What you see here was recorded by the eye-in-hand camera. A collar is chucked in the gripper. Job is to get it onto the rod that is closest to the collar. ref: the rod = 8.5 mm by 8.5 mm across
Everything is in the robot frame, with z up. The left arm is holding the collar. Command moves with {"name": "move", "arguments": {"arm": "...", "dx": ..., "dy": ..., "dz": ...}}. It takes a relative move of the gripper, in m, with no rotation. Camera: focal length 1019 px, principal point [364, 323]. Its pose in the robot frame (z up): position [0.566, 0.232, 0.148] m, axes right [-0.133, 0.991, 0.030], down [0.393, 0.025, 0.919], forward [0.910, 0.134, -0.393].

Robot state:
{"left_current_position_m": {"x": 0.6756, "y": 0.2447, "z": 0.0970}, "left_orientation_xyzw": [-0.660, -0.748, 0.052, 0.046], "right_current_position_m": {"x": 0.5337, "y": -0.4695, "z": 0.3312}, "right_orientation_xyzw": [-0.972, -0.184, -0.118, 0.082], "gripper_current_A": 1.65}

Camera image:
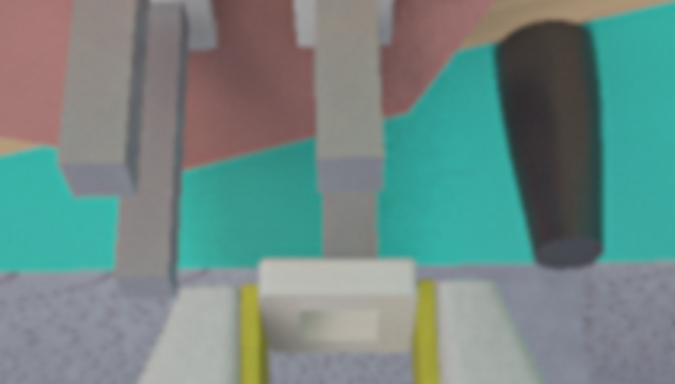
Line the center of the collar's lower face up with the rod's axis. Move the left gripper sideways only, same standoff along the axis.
{"name": "move", "arguments": {"arm": "left", "dx": 0.0044, "dy": 0.0024, "dz": 0.0000}}

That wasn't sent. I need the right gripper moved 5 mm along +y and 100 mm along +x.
{"name": "move", "arguments": {"arm": "right", "dx": 0.1000, "dy": 0.0050, "dz": 0.0000}}
